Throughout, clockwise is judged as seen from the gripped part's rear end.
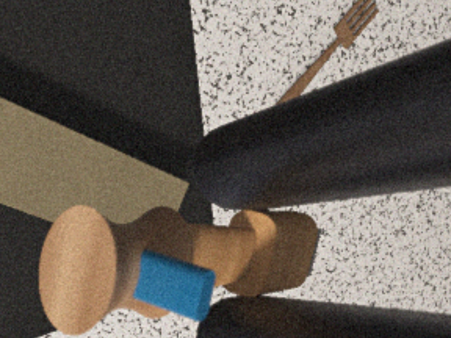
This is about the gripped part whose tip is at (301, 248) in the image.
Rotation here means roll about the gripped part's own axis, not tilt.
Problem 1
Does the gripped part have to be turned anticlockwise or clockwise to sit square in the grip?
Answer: Anticlockwise

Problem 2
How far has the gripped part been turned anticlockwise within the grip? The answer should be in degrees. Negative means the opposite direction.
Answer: -16
